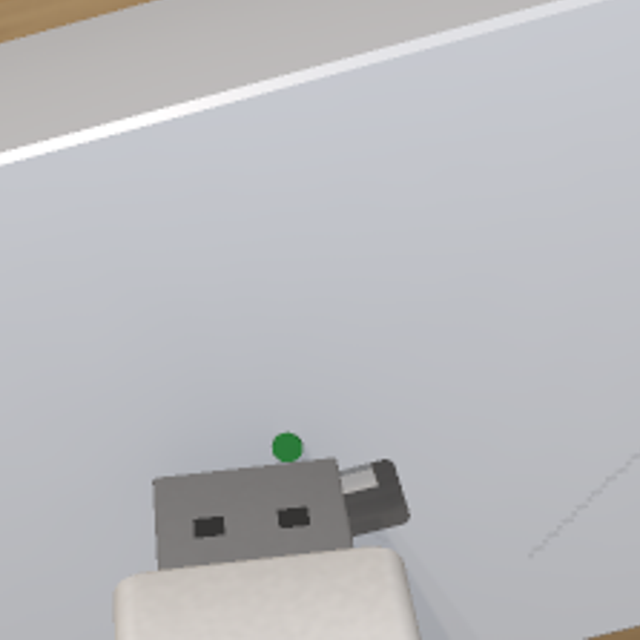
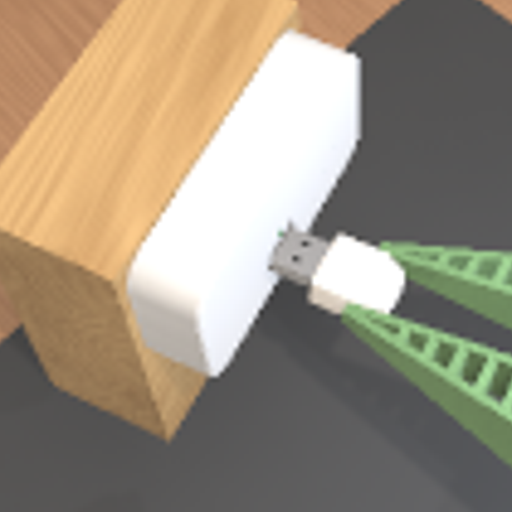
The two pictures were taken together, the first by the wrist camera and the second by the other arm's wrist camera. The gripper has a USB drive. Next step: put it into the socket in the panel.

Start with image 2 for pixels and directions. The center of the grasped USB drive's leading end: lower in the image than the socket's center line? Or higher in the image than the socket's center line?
Lower
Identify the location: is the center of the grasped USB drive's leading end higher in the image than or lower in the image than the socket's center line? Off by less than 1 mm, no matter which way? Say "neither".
Lower
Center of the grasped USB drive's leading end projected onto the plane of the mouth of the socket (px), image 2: (274, 245)
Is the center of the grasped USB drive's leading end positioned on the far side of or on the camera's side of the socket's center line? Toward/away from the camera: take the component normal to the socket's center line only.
Camera's side
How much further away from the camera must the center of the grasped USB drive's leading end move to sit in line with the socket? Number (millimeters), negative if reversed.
+4.6
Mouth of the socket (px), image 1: (309, 513)
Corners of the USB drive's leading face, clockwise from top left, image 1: (152, 475), (336, 454), (341, 512), (159, 533)
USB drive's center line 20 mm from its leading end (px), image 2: (352, 279)
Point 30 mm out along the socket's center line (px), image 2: (388, 289)
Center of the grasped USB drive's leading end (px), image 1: (247, 494)
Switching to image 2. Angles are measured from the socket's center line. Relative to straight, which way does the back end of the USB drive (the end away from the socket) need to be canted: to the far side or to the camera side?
Camera side
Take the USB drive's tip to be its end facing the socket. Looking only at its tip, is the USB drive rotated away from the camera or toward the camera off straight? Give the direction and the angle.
Toward the camera, 3°
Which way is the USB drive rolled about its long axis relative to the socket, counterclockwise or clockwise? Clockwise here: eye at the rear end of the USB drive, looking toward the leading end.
Clockwise
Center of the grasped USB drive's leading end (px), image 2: (279, 247)
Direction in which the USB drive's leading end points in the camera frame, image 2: [-0.91, -0.39, 0.16]
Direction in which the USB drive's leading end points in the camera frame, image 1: [-0.04, -0.33, 0.94]
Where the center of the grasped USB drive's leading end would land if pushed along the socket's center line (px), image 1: (246, 481)
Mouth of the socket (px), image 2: (281, 241)
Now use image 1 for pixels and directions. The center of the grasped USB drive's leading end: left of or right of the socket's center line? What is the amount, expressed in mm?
3.9 mm left
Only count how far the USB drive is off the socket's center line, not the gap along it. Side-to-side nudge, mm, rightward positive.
3.9 mm
